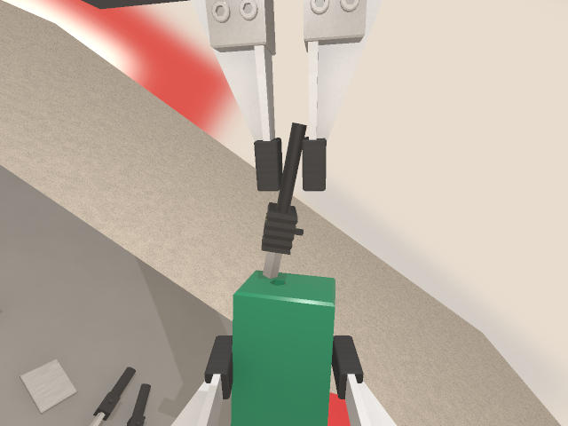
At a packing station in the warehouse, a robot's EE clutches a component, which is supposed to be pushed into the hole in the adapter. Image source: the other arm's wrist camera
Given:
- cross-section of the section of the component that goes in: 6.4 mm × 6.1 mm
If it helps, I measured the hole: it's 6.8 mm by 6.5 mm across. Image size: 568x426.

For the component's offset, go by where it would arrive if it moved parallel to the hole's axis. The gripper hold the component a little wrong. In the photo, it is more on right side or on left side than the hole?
Left side
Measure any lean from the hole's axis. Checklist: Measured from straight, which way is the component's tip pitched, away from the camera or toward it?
The tip is pitched 13° away from the camera.
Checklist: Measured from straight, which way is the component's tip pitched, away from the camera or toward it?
The tip is pitched 13° away from the camera.
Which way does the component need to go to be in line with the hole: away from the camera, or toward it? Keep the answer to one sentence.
It needs to go toward the camera.
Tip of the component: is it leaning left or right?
Left.
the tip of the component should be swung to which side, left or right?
right
